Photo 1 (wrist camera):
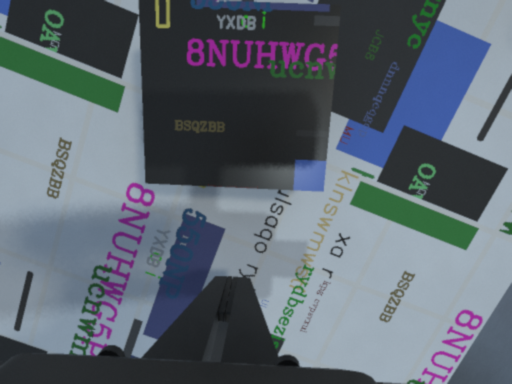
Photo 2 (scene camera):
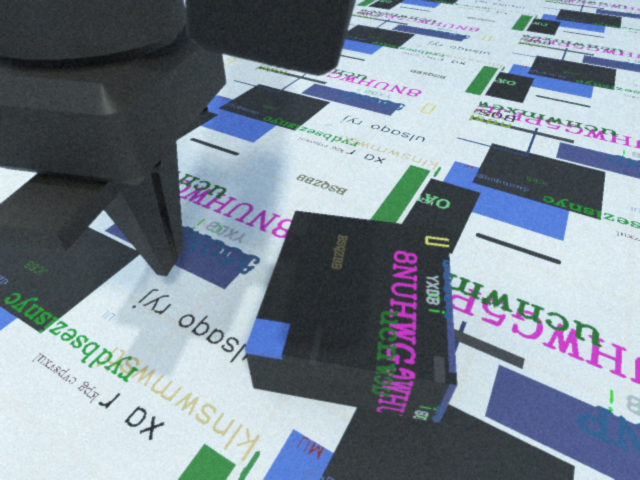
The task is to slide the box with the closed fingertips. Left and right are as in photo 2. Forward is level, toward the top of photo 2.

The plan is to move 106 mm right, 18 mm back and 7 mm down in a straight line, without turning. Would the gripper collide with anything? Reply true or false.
true
